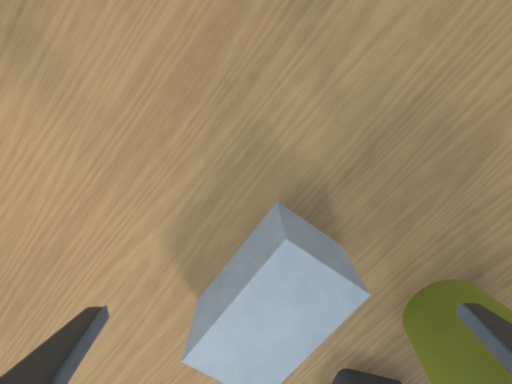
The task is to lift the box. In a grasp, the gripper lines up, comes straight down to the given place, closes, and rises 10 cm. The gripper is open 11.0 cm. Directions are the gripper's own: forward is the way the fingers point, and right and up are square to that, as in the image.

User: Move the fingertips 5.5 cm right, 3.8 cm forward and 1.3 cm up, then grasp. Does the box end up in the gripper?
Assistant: No.
